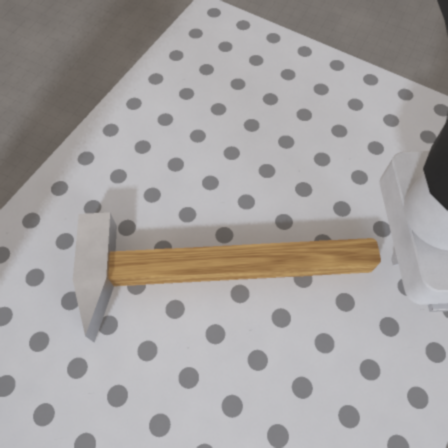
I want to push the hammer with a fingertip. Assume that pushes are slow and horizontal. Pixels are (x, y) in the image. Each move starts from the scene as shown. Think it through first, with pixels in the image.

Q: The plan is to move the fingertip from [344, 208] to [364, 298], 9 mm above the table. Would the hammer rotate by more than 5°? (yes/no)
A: Center of mass: [114, 264]
Looking along the push, its line passes 218 mm left of the center of mass.
Pushing on the left turns it clockwise.
Answer: yes

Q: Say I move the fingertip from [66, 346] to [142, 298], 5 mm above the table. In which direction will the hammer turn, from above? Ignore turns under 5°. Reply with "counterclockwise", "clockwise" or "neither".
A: Center of mass: [114, 264]
Looking along the push, its line passes 39 mm right of the center of mass.
Pushing on the right turns it counterclockwise.
Answer: counterclockwise

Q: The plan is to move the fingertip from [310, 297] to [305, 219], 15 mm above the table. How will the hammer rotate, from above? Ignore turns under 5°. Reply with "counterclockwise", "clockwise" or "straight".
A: Center of mass: [114, 264]
Looking along the push, its line passes 173 mm right of the center of mass.
Pushing on the right turns it counterclockwise.
Answer: counterclockwise

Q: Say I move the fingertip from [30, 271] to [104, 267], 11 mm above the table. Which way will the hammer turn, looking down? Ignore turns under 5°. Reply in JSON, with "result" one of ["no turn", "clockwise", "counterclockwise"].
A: Center of mass: [114, 264]
Looking along the push, its line passes 2 mm right of the center of mass.
That leaves almost no lever to turn it.
Answer: {"result": "no turn"}

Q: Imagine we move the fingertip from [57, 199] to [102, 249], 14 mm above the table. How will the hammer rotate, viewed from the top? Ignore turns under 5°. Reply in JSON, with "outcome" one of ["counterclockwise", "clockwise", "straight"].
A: Center of mass: [114, 264]
Looking along the push, its line passes 1 mm left of the center of mass.
The fingertip meets that side 49° from head-on, so it slides along it, and the force ends up left of the center of mass.
That turns it clockwise.
Answer: {"outcome": "clockwise"}
